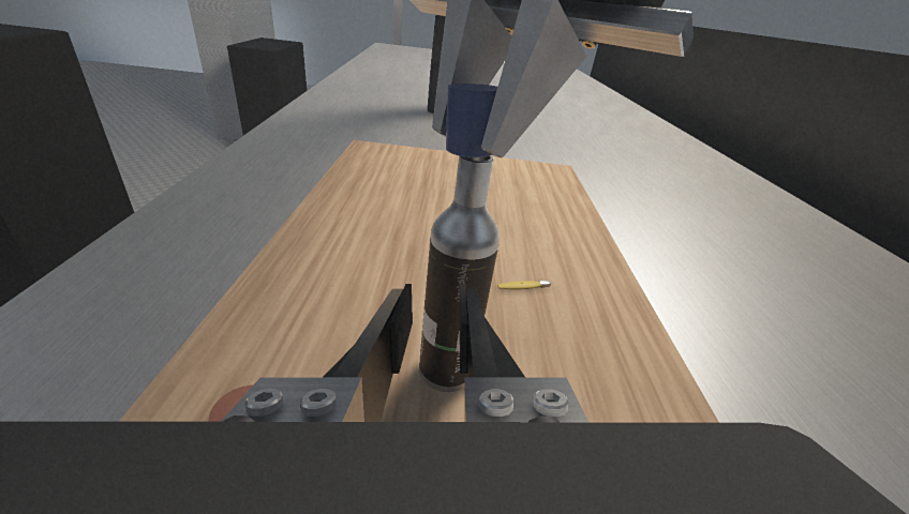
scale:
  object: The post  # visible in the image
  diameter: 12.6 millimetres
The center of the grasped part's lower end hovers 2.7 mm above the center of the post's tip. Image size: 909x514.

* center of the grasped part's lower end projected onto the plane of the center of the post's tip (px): (469, 157)
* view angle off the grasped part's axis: 75°
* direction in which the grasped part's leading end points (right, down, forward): [-0.04, 0.87, 0.50]
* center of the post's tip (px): (476, 155)
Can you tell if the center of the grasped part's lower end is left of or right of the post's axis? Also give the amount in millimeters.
left, 2.2 mm
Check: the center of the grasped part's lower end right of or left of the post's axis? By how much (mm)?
left, 2.2 mm
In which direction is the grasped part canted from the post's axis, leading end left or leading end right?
right
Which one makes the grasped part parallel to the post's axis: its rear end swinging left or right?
right
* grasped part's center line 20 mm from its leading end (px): (474, 89)
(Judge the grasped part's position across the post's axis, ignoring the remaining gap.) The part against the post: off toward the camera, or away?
toward the camera
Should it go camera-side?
No.
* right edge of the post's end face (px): (493, 158)
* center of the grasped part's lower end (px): (470, 150)
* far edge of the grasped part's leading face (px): (472, 144)
